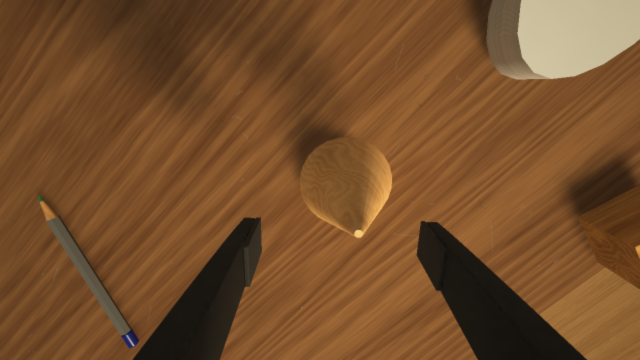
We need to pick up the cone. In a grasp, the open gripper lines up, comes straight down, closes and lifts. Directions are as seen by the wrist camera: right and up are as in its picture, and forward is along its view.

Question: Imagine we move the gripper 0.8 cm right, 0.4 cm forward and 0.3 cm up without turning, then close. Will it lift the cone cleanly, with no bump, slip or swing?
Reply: No.

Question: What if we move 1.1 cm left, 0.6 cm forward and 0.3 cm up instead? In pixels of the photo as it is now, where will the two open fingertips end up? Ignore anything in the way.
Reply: (240, 225) and (389, 229)

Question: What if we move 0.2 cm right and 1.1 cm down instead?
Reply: (265, 260) and (422, 263)

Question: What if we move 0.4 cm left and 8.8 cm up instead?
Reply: (252, 26) and (409, 30)

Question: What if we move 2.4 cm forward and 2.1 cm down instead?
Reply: (270, 268) and (403, 271)
